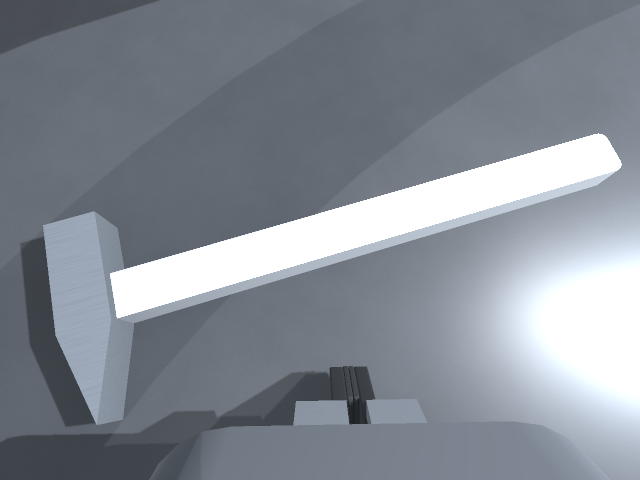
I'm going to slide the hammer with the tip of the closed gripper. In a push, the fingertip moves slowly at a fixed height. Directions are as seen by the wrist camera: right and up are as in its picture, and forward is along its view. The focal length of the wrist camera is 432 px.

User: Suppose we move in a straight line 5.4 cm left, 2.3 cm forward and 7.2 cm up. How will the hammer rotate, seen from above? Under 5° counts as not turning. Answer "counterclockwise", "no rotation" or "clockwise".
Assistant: counterclockwise

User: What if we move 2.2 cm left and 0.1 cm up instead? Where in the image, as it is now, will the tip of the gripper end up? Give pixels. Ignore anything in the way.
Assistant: (293, 383)
